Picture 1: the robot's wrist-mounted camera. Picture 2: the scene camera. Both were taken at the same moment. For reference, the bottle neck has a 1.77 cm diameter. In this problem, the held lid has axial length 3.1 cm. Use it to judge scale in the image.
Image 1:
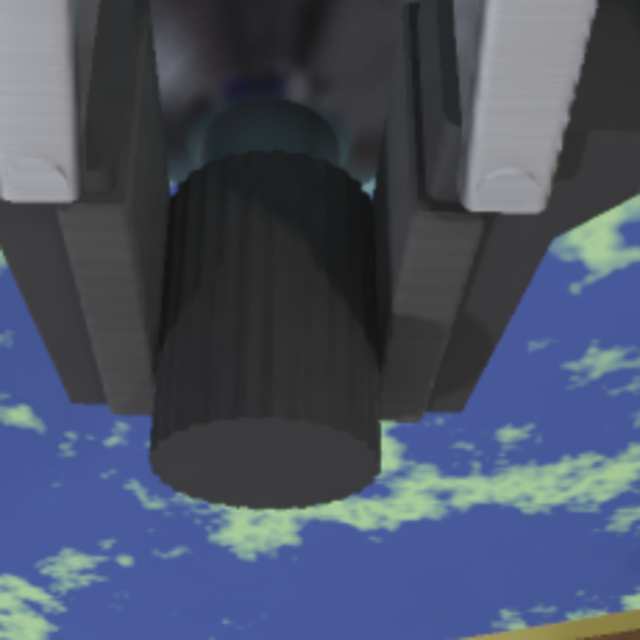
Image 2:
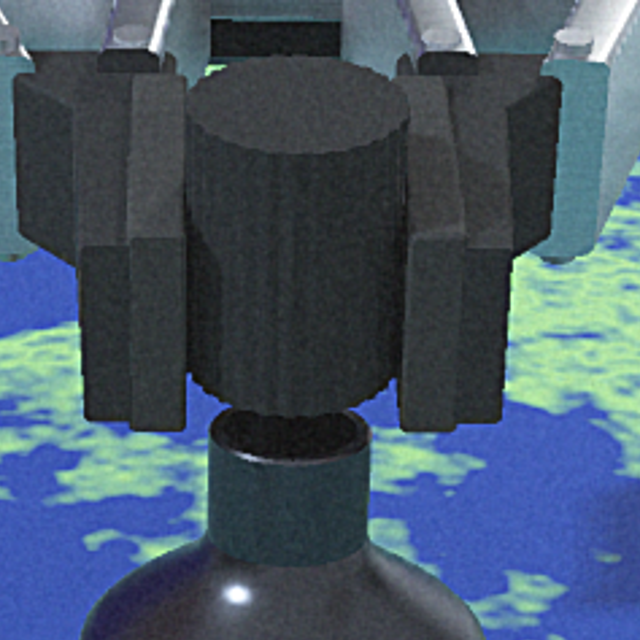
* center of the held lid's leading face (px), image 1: (271, 217)
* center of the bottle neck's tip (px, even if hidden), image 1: (268, 225)
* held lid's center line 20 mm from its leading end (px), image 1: (267, 373)
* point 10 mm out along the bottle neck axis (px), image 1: (268, 289)
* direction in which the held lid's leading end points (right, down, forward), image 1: [0.03, -0.90, 0.44]
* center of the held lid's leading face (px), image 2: (291, 361)
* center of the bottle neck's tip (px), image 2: (290, 428)
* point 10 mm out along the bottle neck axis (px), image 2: (293, 341)
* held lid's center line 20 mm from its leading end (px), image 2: (295, 196)
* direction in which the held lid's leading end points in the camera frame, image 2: [-0.02, 0.81, 0.59]
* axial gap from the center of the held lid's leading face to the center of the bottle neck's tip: 5.0 mm
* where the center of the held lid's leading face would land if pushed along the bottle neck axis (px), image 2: (290, 403)
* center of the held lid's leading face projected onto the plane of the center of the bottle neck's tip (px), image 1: (271, 186)

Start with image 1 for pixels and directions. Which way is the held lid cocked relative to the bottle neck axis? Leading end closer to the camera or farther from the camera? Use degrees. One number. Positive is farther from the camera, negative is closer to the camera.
-8

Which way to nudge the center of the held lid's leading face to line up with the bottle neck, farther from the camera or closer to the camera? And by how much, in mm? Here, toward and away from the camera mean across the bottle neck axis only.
6.5 mm farther
